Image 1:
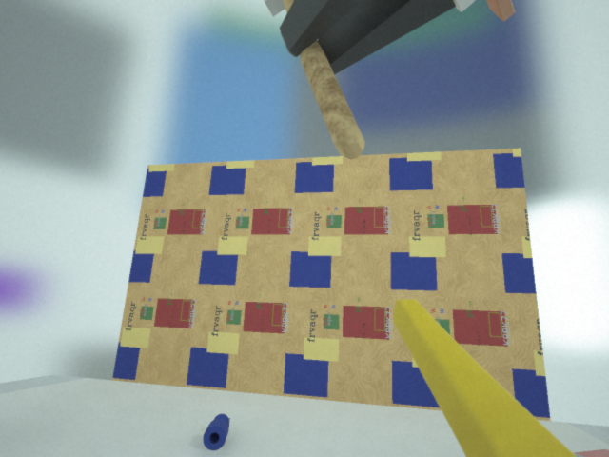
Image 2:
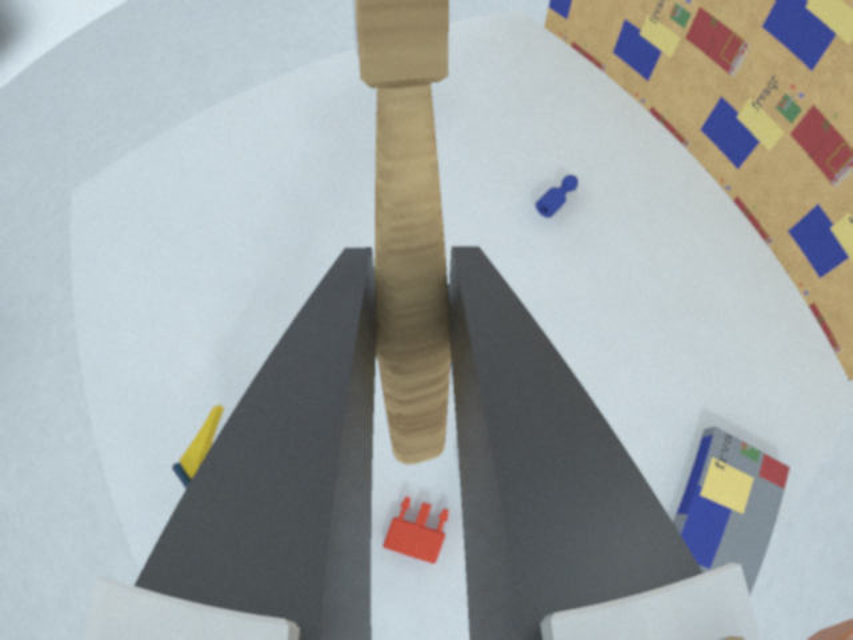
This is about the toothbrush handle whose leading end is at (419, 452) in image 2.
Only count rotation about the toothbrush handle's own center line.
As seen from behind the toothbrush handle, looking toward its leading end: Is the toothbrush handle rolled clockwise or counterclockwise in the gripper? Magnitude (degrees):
16° counterclockwise
